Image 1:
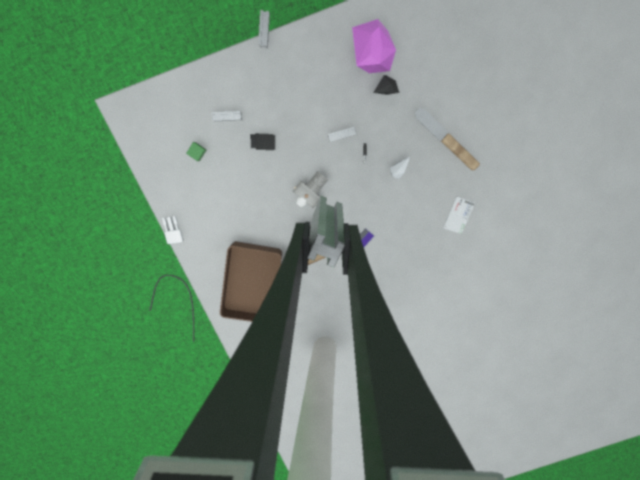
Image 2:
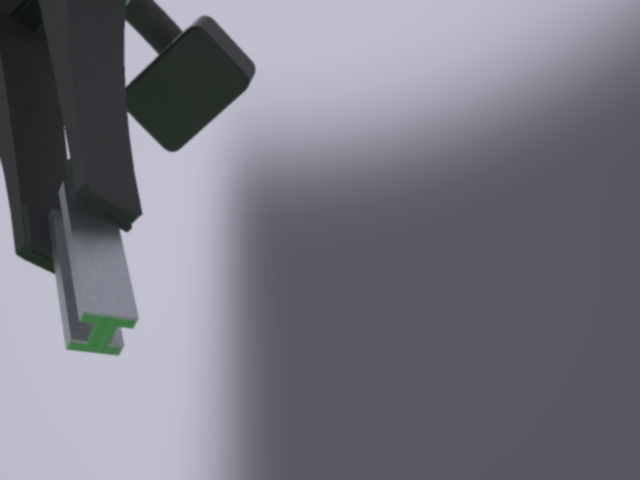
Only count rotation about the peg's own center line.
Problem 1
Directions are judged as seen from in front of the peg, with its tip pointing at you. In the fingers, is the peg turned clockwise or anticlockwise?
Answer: Anticlockwise
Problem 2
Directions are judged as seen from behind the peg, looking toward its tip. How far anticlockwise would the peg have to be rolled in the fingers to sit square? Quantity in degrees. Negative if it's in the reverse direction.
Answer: 20
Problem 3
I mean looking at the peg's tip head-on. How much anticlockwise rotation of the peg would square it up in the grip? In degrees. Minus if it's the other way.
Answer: -20
